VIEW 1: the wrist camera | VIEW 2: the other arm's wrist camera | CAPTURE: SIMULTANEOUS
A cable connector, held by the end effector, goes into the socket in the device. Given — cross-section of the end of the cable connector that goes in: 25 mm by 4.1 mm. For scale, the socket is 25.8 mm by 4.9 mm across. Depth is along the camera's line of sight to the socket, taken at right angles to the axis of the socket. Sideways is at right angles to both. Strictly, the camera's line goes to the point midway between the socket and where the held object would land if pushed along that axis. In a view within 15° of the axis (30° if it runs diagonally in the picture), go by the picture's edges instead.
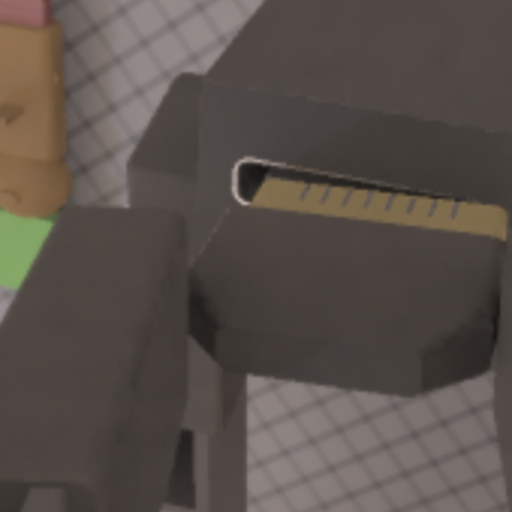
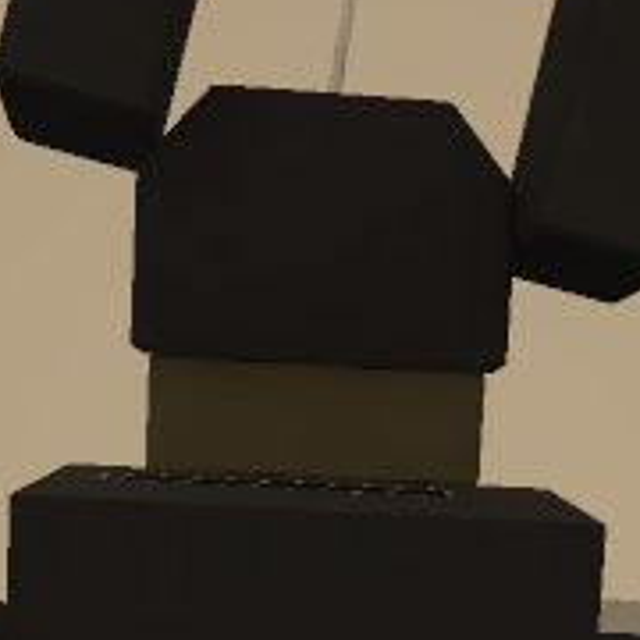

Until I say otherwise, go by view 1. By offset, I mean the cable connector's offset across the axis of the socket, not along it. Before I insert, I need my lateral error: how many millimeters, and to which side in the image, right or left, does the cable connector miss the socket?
2.5 mm, right
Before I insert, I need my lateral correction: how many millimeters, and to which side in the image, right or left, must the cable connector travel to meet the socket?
2.5 mm, left
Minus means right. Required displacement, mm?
2.5 mm
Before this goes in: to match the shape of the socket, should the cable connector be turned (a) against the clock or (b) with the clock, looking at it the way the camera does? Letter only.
b
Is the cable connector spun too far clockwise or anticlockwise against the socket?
anticlockwise
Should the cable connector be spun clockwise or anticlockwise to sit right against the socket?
clockwise
